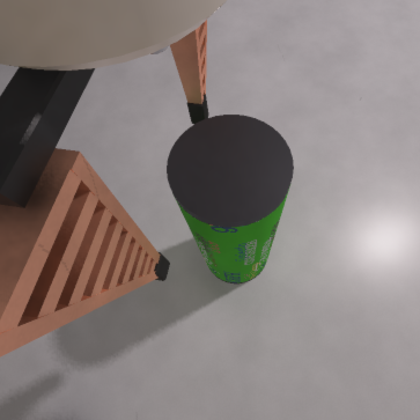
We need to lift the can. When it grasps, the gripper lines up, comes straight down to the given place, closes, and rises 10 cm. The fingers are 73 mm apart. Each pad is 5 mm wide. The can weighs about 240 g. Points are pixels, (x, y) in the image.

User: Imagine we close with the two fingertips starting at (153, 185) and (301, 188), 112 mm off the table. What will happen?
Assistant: It's held firmly, and lifts cleanly.
